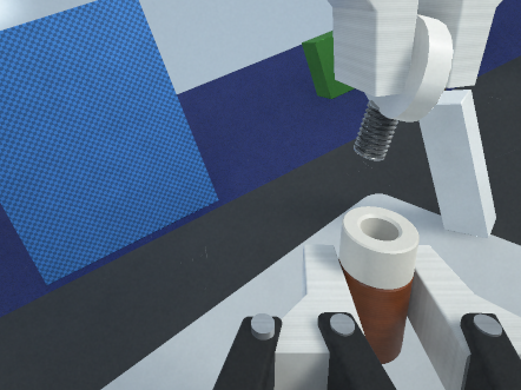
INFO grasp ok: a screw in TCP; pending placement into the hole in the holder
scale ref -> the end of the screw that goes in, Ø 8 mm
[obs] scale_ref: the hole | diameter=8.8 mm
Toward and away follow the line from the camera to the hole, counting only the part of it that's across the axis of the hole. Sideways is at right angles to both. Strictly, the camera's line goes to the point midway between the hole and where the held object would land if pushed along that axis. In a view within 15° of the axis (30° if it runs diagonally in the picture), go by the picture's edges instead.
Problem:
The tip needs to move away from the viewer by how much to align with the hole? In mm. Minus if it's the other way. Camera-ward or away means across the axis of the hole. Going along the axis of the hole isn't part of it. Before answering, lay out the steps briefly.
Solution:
Tip at [368, 153], hole at [379, 226]
Gap along the axis ≈ 15.3 mm
Pushed straight in, it lands at [362, 206]
Its miss has a component of 16.0 px away from the viewer
Scale that way ≈ 2.28 px/mm
Offset = 16.0 / 2.28 = 7.0 mm
Answer: -7.0

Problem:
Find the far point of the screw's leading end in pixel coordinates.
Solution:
[369, 147]

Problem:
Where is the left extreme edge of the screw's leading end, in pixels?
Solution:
[353, 147]

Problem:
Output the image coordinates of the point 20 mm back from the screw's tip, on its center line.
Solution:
[395, 77]

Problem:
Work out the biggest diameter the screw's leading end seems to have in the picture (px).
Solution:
33

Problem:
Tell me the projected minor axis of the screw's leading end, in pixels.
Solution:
12

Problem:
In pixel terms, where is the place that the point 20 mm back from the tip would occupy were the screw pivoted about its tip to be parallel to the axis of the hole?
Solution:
[376, 74]
